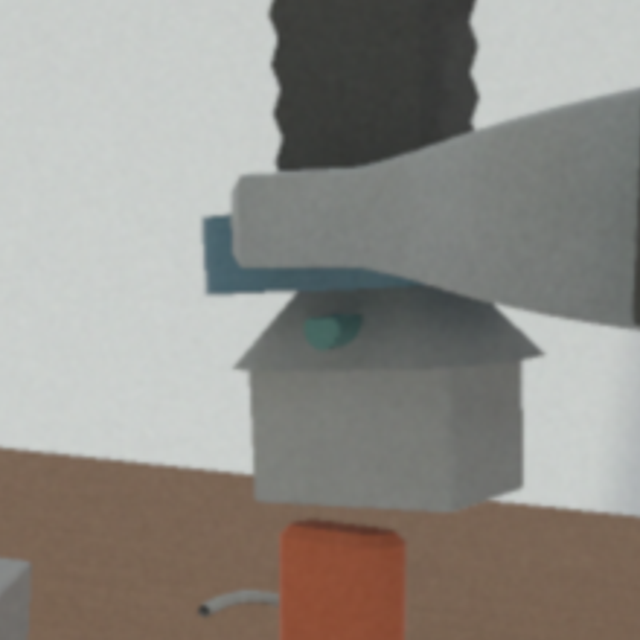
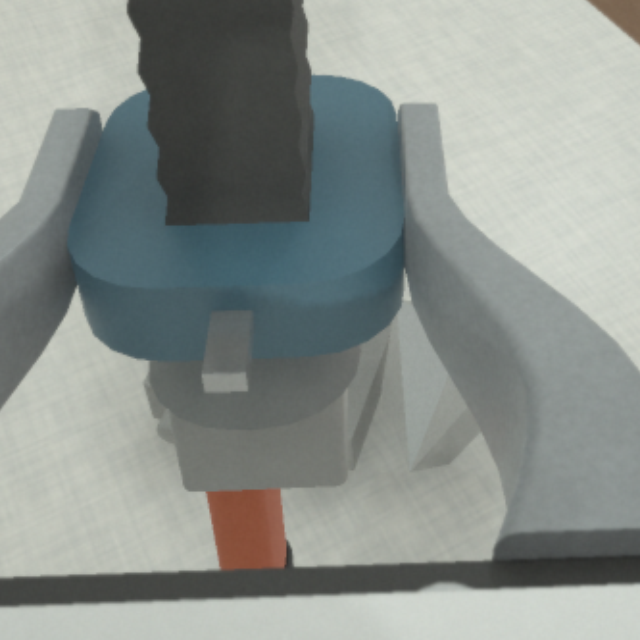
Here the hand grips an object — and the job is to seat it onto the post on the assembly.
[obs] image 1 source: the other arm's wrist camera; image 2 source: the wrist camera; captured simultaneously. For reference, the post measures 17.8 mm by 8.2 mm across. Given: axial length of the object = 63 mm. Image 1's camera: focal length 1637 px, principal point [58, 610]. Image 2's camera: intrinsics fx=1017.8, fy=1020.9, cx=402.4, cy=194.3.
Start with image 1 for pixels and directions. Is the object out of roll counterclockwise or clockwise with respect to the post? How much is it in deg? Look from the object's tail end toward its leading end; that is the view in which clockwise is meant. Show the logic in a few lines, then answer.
Across its leading end, its midline runs from [292, 490] to [491, 499]
Matched to the post, that would run from [296, 489] to [488, 501]
So it's rolled about 4° counterclockwise
So: Counterclockwise, 4 degrees
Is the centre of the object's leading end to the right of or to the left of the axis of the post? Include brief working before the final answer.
Leading end at [387, 494], post at [341, 527]
Gap along the axis ≈ 3.6 mm
Pushed straight on, it lands at [387, 522]
Its miss has a component of 45.3 px right
Scale that way ≈ 7.87 px/mm
Offset = 45.3 / 7.87 = 5.8 mm
So: Right
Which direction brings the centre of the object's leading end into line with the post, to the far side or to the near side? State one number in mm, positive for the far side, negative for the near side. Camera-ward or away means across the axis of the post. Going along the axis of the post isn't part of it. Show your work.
Image 1: leading end at [387, 494], post at [341, 527]
Image 2: leading end at [272, 398], post at [232, 398]
Let g be the gap along the axis, d the offset away from image 1's camera, and s the offset to the right in image 1
s ≈ 5.8 mm
In image 1 it looks 4.2 mm out along the axis: 0.98 g + 0.19 d = 4.2
In image 2 it looks 5.1 mm across the axis (right is positive): 0.94 d + 0.34 s = 5.1
Solving: g = 3.6 mm, d = 3.3 mm
So: -3.3
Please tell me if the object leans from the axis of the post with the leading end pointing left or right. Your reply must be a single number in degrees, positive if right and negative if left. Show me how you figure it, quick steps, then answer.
Leading end at [387, 494]
50 mm back along its center line: [375, 92]
If it were straight, that would be at [393, 90]
The difference has a component of 18.0 px left
At about 8.32 px/mm, that's 18.0 / 8.32 = 2.2 mm
Its tail end leans asin(2.2 / 50) = 3° that way, so its leading end points right
So: 3
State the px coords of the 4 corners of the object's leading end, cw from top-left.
[250, 502], [331, 479], [528, 487], [452, 513]
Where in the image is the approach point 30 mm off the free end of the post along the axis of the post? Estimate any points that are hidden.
[343, 290]
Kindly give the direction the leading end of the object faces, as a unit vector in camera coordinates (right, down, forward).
[0.07, 0.97, 0.21]
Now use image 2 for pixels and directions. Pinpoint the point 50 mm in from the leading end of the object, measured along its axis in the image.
[232, 58]
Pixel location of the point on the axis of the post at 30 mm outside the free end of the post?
[208, 229]
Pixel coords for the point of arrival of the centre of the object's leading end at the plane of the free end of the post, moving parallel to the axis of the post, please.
[274, 416]
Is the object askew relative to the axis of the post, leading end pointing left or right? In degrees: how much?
0 degrees
